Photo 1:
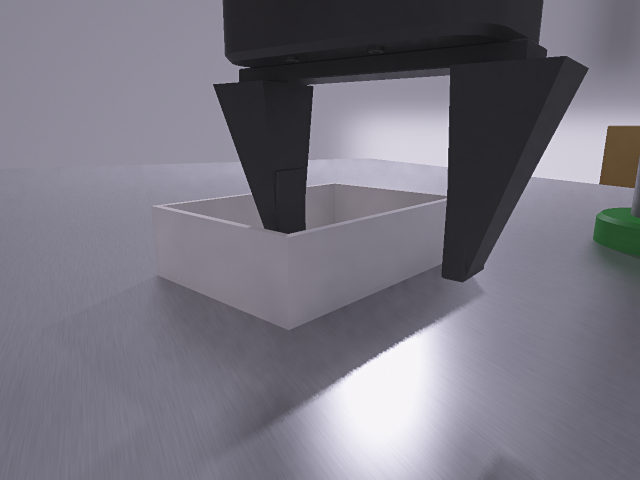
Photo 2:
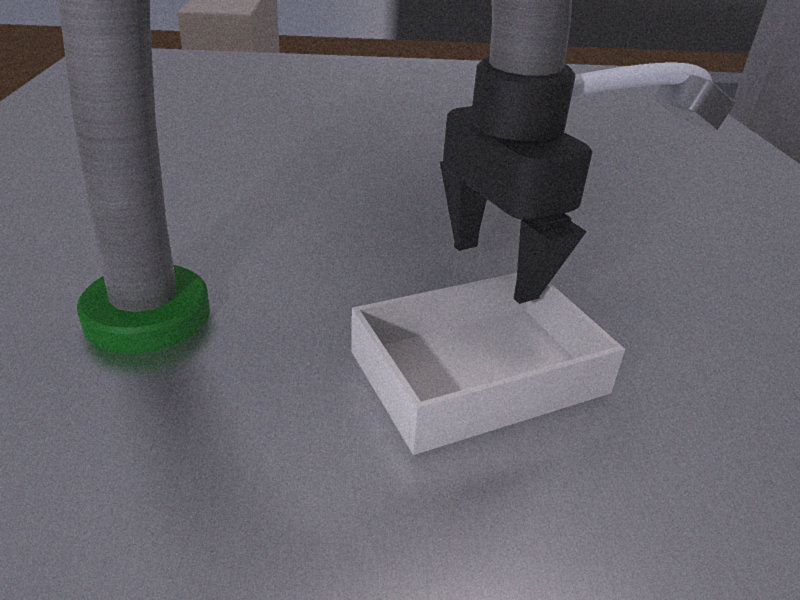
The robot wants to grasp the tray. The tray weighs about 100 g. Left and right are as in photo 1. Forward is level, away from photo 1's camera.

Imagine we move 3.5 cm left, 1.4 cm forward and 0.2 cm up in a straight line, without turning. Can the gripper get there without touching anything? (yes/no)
no
